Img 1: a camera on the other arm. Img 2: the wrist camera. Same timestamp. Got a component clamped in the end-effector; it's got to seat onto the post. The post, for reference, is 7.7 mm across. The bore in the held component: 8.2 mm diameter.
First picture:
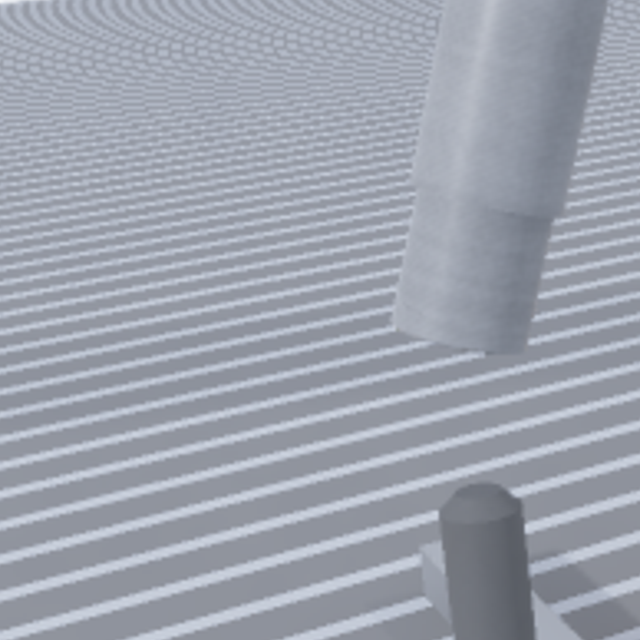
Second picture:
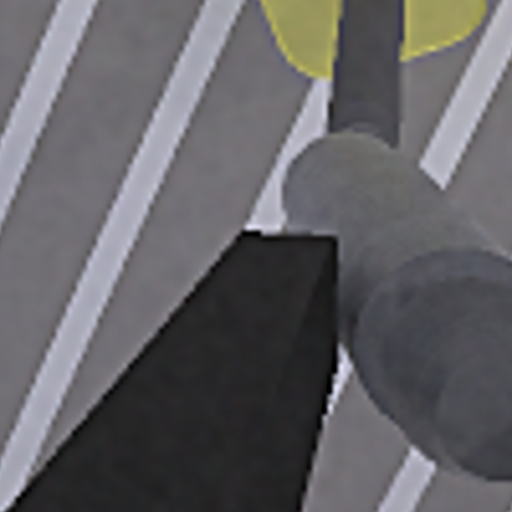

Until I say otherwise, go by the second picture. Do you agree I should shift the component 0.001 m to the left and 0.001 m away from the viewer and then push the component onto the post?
No. That move goes the wrong way. Swing the component's back end 9 degrees to the left and 16 degrees away from the viewer, pivoting on its leading end. Move the component 0.001 m to the right and 0.001 m away from the viewer. Then slide it straight on.
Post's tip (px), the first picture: (478, 490)
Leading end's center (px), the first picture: (459, 337)
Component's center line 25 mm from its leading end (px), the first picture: (513, 68)
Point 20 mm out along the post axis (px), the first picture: (455, 283)
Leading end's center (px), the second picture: (346, 194)
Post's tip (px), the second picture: (362, 141)
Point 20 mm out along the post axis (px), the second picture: (355, 227)
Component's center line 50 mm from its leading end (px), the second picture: (444, 328)
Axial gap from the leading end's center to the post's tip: 0.015 m
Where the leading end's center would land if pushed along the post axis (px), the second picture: (351, 133)
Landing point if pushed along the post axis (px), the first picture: (475, 486)
